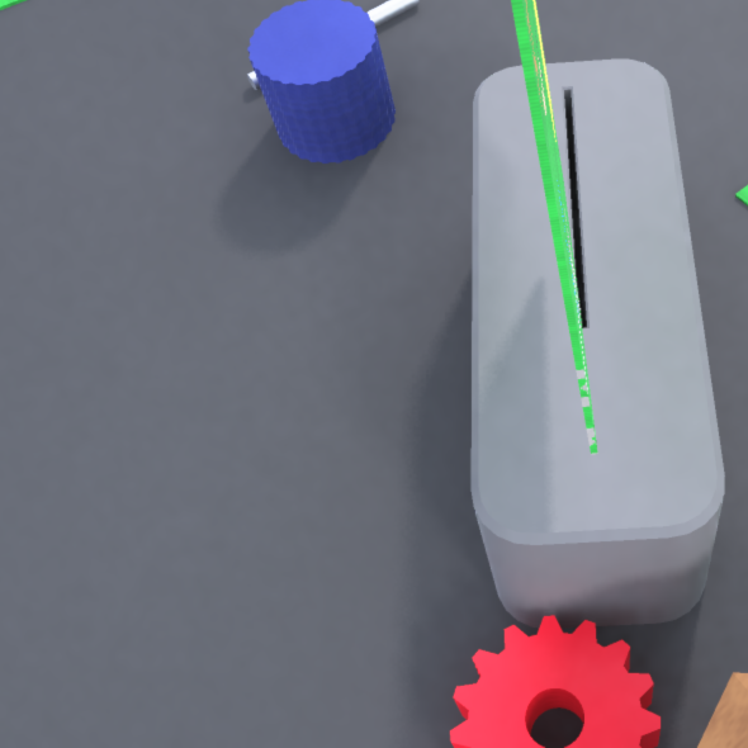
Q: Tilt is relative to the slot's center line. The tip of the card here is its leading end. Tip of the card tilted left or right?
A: Right
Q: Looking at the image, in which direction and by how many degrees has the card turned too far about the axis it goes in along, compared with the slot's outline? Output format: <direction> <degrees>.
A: counterclockwise 3
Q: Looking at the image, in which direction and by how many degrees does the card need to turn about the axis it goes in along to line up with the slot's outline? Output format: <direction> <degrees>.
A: clockwise 3
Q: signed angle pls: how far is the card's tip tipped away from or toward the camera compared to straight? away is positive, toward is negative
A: -7°
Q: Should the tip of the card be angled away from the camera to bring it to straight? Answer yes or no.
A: yes
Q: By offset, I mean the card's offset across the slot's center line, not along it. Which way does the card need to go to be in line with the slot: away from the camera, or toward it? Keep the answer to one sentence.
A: It needs to go away from the camera.
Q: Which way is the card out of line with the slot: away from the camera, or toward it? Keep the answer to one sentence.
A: It is out of line toward the camera.
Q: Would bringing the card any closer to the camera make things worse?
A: Yes
